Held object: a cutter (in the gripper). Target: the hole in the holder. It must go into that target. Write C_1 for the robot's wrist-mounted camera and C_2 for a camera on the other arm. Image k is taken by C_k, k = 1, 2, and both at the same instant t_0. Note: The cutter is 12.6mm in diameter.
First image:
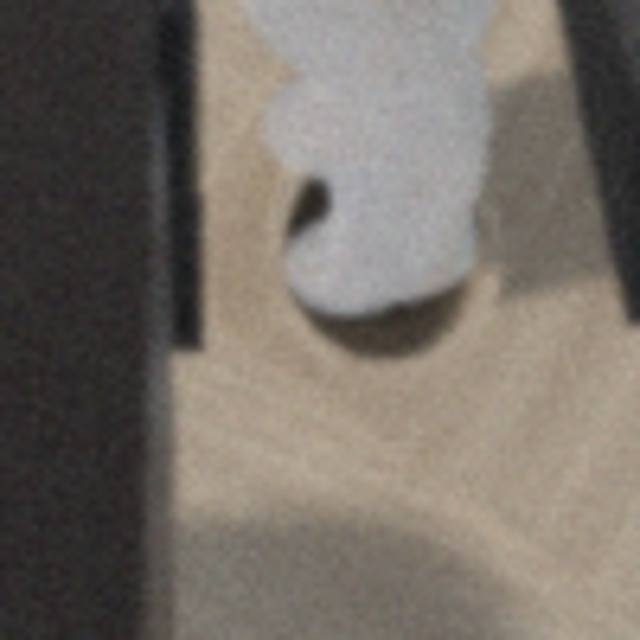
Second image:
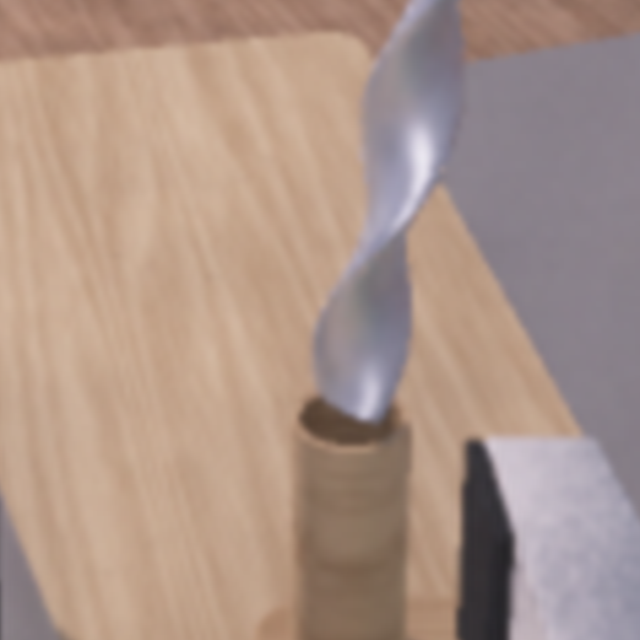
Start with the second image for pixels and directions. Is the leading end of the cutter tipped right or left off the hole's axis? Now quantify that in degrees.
11 degrees left
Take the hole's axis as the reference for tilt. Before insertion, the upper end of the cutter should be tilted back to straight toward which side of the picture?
Left
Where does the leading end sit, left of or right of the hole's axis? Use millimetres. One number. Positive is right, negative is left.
0
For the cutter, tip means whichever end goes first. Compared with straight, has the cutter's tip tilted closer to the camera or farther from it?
Closer to the camera.
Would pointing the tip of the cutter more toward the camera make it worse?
Yes
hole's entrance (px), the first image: (383, 248)
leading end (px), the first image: (381, 255)
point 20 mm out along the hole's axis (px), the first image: (396, 264)
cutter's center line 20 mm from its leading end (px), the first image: (378, 172)
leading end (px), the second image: (348, 401)
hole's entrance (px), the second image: (350, 417)
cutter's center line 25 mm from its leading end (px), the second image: (387, 220)
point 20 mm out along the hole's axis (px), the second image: (352, 285)
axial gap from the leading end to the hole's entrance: 2 mm
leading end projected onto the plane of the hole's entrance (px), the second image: (347, 417)
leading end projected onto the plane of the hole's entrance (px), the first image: (380, 253)
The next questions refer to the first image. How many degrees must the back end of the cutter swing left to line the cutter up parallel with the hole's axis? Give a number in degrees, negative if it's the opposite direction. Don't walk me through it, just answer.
-2
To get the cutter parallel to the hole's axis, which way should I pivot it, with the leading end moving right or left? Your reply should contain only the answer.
left
